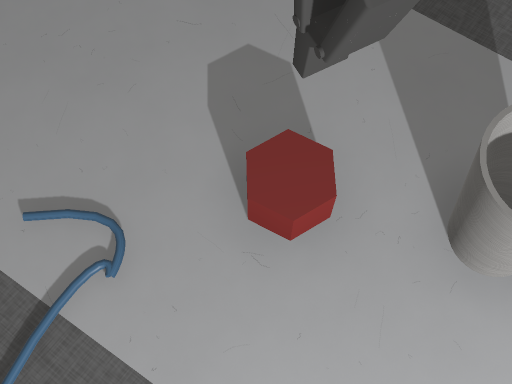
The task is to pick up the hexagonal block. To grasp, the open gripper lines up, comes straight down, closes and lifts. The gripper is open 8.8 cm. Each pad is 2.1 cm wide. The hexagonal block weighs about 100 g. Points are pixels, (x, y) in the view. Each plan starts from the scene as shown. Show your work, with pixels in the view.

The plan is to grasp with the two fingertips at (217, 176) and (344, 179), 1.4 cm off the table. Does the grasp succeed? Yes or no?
Way in: clear.
The fingers overlap it by 2.5 cm from their tips.
Width at the pads: 5.8 cm
Once gripped, the pads press on it head-on.
Weight: about 100 g
Center of mass: (289, 185), 0.9 cm horizontally from the middle of where it's gripped
The pads can hold that.
Answer: Yes

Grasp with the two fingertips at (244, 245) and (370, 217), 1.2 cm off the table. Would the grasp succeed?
Way in: clear.
The fingers overlap it by 2.7 cm from their tips.
They only catch its edge, so the first finger pushes it aside.
Answer: No

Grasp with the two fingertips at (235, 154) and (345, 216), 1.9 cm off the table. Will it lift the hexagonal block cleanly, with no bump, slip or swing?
Way in: clear.
The fingers overlap it by 1.9 cm from their tips.
Width at the pads: 6.6 cm
Once gripped, the pads press on it head-on.
Weight: about 100 g
Center of mass: (289, 185), 0.1 cm horizontally from the middle of where it's gripped
The pads can hold that.
Answer: Yes.

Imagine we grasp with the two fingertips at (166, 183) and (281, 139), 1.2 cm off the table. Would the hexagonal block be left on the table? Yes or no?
Way in: a finger hits the hexagonal block at (289, 134).
Answer: Yes

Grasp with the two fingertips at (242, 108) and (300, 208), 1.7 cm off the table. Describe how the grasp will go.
Way in: a finger hits the hexagonal block at (317, 190).
Answer: A finger hits the hexagonal block on the way in.
